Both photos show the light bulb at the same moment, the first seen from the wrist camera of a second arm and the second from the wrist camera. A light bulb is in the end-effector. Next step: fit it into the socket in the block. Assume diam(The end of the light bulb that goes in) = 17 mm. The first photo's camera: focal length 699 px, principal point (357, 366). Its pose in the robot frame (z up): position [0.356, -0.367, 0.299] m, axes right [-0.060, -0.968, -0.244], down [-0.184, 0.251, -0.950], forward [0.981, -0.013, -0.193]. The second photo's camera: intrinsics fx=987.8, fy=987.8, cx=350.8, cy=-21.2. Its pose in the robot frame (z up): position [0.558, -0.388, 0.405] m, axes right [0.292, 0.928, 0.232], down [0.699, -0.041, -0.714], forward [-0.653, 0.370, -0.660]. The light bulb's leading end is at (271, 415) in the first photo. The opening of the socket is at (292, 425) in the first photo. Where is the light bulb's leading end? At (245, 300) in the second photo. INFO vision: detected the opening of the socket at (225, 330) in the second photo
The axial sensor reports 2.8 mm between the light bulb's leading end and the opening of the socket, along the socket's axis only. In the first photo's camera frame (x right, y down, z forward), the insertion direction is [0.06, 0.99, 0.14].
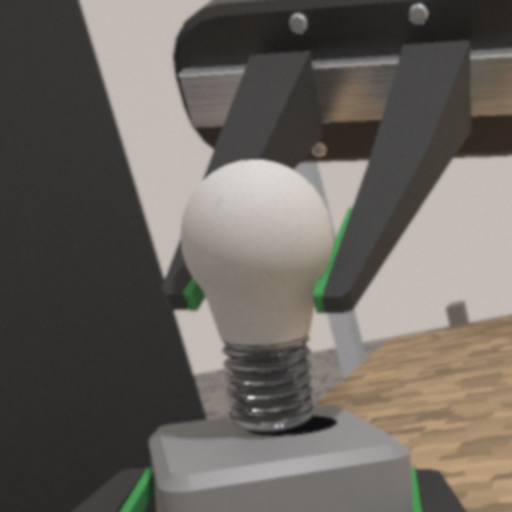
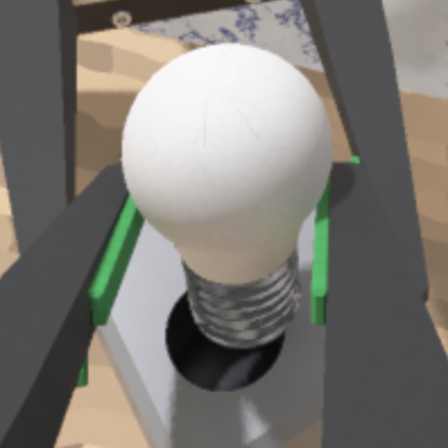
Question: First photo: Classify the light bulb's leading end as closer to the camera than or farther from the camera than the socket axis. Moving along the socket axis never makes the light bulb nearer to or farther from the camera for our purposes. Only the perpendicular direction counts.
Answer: Closer

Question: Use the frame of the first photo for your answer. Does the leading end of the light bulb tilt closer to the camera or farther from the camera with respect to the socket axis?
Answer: Farther

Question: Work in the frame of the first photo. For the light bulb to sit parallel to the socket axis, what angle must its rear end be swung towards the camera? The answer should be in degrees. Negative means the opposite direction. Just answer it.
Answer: -10.1

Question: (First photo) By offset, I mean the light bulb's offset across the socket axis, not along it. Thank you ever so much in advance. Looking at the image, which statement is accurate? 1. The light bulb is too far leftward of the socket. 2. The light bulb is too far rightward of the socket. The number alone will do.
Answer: 1

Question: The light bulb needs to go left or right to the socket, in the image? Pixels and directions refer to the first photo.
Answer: Right

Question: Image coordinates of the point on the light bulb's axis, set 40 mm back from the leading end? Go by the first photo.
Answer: (255, 208)

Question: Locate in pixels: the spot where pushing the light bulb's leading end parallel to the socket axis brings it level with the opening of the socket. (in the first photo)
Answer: (273, 429)

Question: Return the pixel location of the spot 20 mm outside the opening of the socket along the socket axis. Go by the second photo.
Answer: (221, 272)

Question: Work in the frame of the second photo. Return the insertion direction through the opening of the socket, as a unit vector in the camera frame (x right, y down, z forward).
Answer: [-0.07, 0.66, 0.75]

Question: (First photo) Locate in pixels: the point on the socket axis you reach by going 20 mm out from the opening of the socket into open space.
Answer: (284, 326)

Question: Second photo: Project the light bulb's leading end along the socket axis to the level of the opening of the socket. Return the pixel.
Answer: (246, 308)

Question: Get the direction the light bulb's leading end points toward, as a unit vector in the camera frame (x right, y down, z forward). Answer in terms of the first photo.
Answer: [0.04, 0.95, 0.31]
